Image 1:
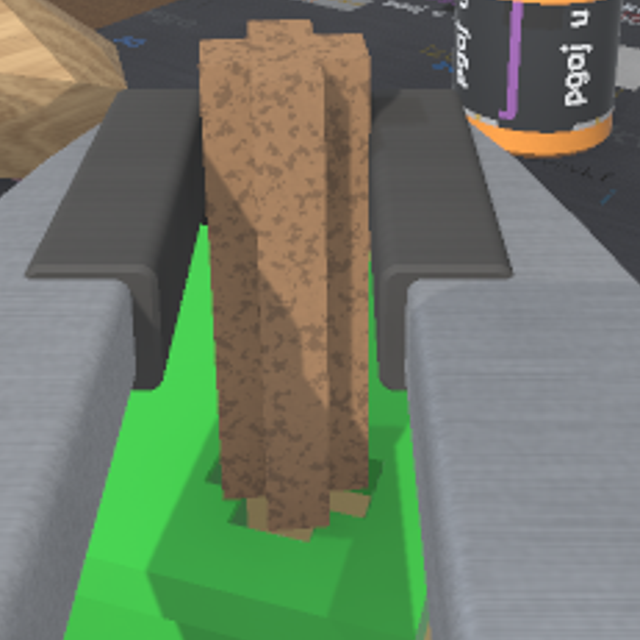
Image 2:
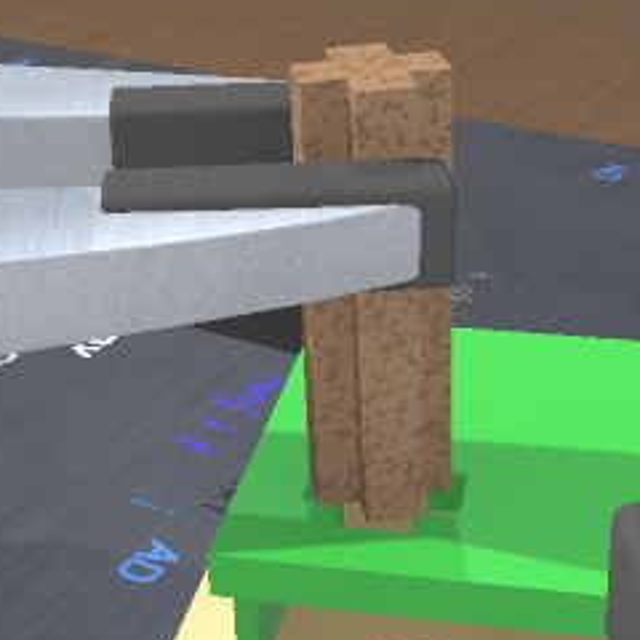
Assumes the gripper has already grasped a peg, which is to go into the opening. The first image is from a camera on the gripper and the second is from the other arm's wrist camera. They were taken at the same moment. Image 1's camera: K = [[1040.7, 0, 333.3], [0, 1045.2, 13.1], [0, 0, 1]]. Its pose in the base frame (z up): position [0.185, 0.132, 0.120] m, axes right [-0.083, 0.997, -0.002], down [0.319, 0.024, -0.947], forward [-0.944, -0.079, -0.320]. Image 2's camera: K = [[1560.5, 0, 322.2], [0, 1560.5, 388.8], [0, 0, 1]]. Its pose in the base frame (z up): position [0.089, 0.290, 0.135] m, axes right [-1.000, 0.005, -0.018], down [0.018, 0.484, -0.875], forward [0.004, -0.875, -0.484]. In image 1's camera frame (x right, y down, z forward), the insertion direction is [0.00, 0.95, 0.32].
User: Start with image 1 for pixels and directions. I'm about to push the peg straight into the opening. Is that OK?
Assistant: No. Roll the peg 22.1 deg clockwise, as seen from its rear end. Then push it straight in.
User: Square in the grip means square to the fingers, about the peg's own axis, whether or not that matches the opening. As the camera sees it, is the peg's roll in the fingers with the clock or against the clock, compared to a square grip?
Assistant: against the clock
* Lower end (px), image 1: (294, 472)
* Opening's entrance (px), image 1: (296, 469)
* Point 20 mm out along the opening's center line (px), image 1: (293, 330)
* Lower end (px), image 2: (380, 483)
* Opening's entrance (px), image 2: (386, 485)
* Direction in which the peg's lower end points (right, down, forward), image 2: [0.04, 0.88, 0.48]
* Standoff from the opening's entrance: 0.3 mm
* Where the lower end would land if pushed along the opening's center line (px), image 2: (380, 485)
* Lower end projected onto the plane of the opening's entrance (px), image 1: (294, 474)
